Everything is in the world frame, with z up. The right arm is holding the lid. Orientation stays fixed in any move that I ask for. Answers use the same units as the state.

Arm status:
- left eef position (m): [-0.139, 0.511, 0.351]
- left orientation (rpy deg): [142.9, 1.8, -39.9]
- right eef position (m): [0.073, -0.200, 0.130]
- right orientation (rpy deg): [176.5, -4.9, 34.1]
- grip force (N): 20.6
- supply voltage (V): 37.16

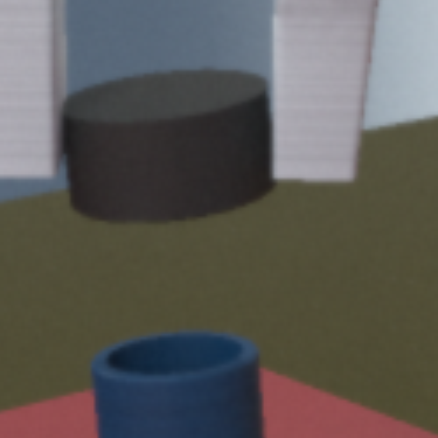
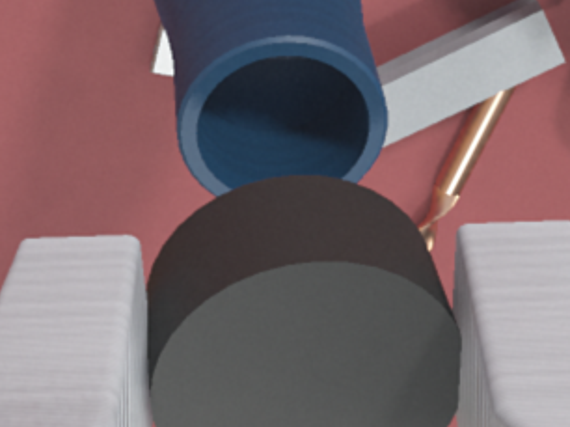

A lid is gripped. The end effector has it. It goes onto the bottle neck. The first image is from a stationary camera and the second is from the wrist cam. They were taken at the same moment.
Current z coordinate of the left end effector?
0.351 m
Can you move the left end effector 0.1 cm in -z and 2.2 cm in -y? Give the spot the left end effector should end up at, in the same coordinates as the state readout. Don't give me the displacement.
[-0.139, 0.489, 0.350]
